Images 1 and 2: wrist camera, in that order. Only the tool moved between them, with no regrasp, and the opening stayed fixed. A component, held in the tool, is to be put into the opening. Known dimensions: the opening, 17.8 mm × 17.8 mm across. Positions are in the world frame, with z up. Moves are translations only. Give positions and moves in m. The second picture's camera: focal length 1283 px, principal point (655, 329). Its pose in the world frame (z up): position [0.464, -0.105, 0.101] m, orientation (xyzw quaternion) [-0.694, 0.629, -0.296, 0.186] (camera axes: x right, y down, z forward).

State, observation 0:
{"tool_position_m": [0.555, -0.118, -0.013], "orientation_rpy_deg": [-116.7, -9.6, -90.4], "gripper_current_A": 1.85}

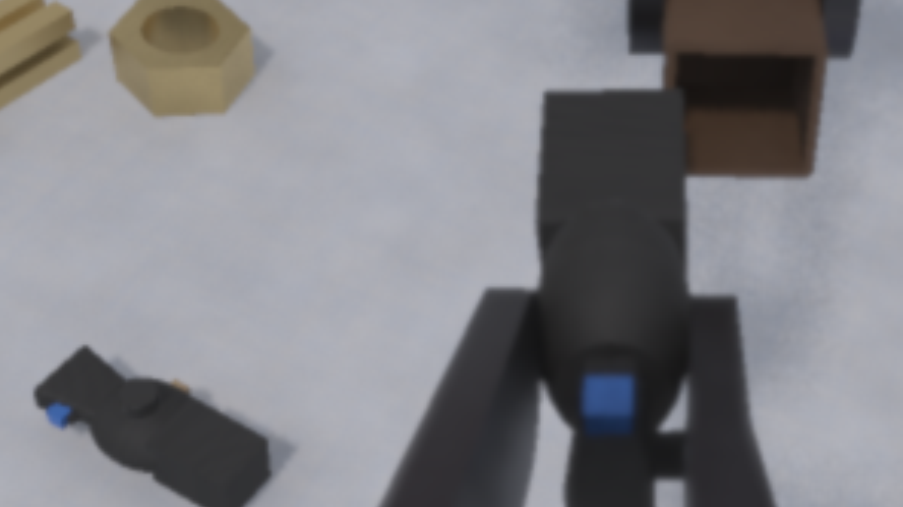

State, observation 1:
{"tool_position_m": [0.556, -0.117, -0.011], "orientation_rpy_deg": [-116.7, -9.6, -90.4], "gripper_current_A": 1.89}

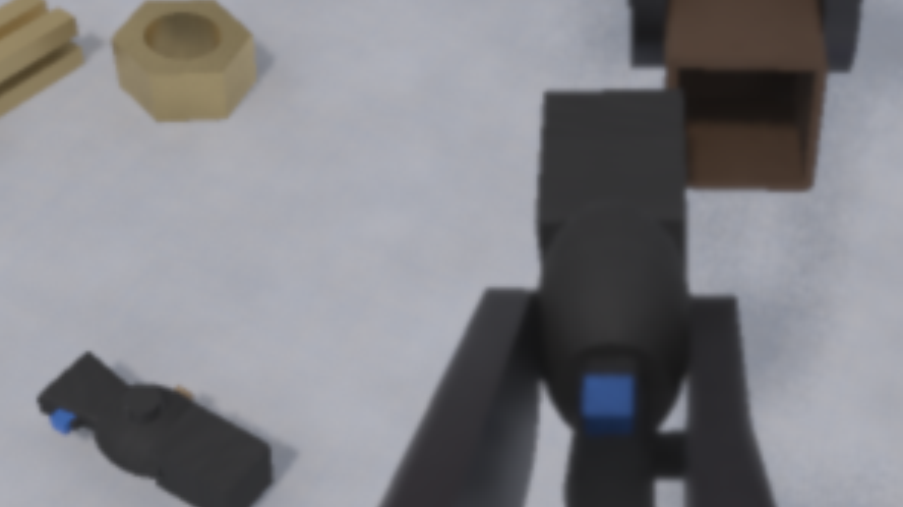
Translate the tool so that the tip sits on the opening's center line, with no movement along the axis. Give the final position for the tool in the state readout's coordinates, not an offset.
[0.556, -0.133, -0.007]
